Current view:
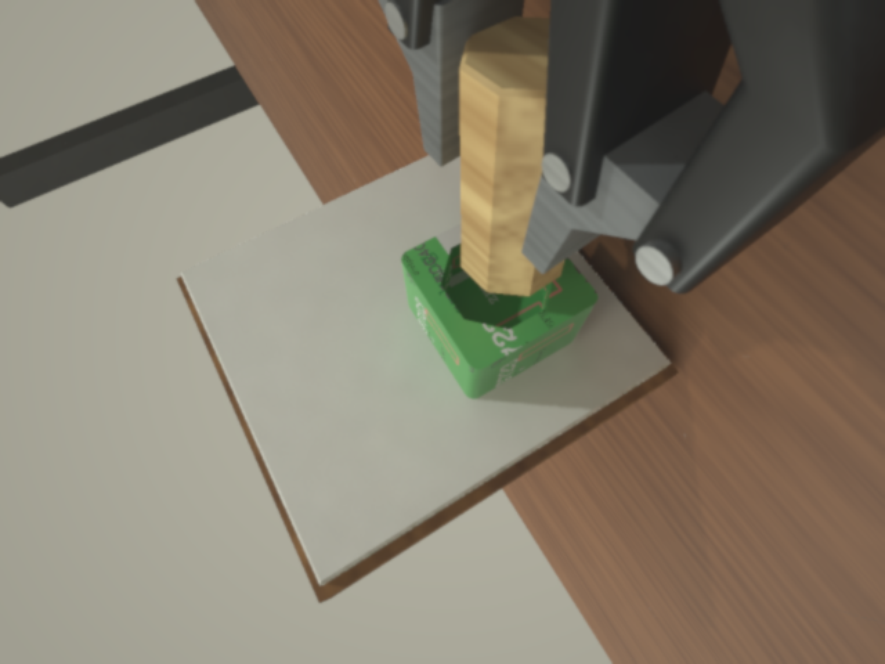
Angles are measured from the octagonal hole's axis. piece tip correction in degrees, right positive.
-4
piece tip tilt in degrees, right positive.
4
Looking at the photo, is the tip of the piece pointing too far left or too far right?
It's pointing too far right.
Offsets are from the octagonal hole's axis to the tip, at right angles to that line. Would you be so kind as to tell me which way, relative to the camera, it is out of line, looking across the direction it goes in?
Away from the camera
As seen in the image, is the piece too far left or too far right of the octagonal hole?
Too far right
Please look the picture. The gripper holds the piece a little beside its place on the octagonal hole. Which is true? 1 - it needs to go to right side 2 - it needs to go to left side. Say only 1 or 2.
2
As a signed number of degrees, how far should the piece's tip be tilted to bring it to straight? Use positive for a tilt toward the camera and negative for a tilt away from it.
-9°
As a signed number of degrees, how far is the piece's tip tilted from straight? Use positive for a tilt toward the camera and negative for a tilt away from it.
+9°
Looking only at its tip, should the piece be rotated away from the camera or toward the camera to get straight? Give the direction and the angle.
Away from the camera, 9°
